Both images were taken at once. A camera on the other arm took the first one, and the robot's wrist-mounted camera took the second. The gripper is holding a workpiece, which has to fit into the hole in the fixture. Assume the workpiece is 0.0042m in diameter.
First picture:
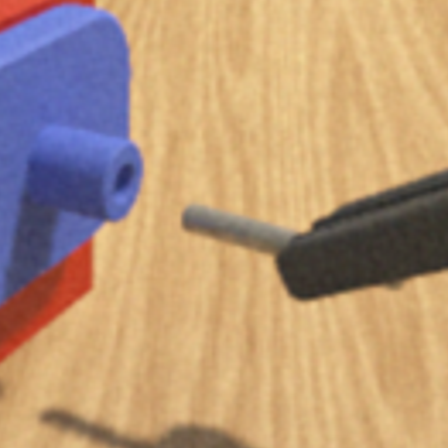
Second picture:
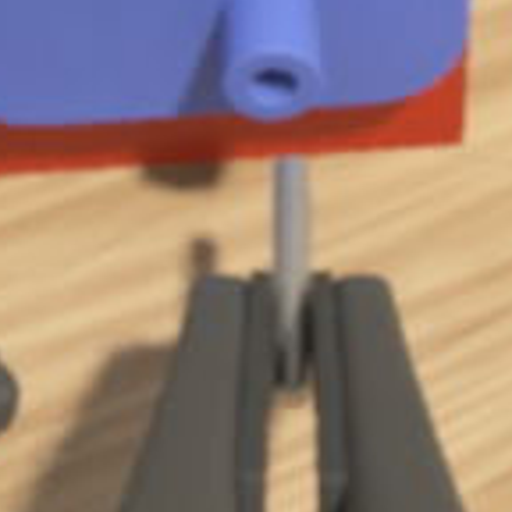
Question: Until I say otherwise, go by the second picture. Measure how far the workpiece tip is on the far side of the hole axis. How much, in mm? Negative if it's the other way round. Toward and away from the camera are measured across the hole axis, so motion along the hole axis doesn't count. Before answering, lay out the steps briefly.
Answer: The second picture: tip at (291,164), hole at (272,86)
The first picture: tip at (186,216), hole at (124,182)
Let g be the gap along the axis, d the offset away from the second picture's camera, and s the offset to the right in the second picture
s ≈ 1.6 mm
In the second picture it looks 8.9 mm out along the axis: 0.71 g + 0.7 d = 8.9
In the first picture it looks 2.5 mm across the axis (down is positive): 0.89 d - 0.45 s = 2.5
Solving: g = 9.0 mm, d = 3.6 mm
Answer: +3.6
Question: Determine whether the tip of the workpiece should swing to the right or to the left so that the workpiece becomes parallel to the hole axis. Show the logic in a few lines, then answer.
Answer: Tip at (291,164)
30 mm back along its center line: (291,392)
If it were straight, that would be at (306,390)
The difference has a component of 15.3 px to the left
At about 10.09 px/mm, that's 15.3 / 10.09 = 1.5 mm
Its tail end leans asin(1.5 / 30) = 3° that way, so its tip points to the right
Answer: left
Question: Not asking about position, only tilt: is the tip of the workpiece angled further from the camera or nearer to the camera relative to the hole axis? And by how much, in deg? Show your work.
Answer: If it were straight, the workpiece would be seen about 48° from end-on
It's seen about 49° from end-on
Its tail end leans 49 - 48 = 1° further from the camera, so its tip points nearer to the camera
Answer: nearer, 1°
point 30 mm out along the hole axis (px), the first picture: (331,231)
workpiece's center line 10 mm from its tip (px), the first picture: (252,234)
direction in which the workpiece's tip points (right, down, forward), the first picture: [-0.78, -0.28, 0.55]
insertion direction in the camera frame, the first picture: [-0.81, -0.25, 0.52]
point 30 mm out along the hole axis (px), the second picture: (284,295)
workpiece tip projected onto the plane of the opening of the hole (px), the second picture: (287,107)
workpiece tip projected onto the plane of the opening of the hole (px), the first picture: (129,202)
